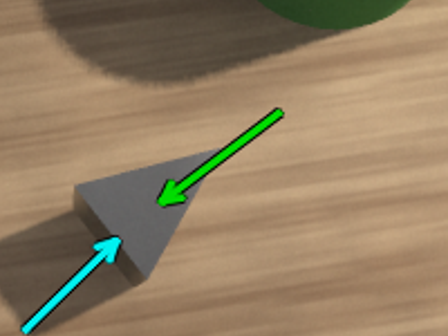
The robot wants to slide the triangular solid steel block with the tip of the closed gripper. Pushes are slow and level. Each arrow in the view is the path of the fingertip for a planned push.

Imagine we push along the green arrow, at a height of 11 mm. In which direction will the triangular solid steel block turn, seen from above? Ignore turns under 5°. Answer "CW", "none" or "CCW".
none
